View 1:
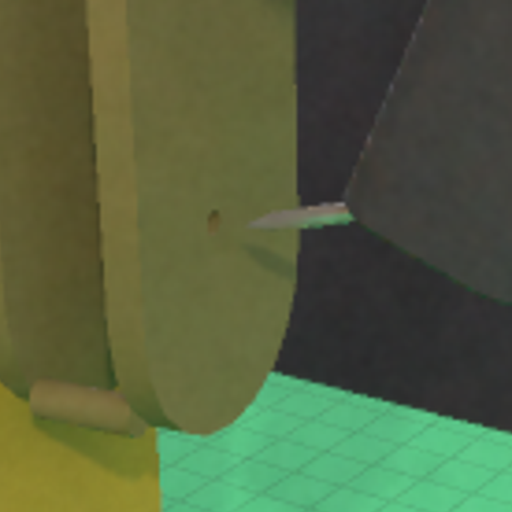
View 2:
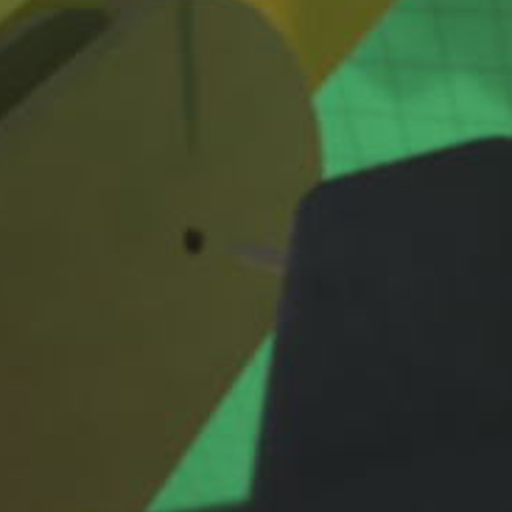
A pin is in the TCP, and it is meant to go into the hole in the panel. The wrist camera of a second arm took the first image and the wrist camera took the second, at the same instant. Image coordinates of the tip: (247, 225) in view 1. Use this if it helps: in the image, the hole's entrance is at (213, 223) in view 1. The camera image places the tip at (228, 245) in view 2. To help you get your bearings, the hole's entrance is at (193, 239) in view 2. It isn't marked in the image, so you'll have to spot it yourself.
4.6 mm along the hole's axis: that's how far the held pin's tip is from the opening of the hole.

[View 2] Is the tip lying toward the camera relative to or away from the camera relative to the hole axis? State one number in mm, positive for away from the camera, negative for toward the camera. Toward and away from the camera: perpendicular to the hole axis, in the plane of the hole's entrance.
-0.1
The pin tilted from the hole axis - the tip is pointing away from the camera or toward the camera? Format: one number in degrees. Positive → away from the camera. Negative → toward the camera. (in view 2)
11.2
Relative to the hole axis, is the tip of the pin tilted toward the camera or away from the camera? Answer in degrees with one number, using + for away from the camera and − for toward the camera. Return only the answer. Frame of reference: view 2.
11.2
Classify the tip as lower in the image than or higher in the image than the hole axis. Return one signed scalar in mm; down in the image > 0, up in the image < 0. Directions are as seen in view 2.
0.4
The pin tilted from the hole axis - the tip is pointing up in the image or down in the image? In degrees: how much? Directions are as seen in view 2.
Up, 8.7 deg
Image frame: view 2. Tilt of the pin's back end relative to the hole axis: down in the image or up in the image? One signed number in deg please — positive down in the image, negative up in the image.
8.7
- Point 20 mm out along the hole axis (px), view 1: (371, 244)
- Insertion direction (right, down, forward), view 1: [-0.87, -0.15, 0.47]
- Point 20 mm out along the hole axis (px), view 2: (360, 244)
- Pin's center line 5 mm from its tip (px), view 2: (261, 254)
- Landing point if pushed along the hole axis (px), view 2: (193, 243)
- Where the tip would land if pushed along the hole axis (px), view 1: (212, 220)
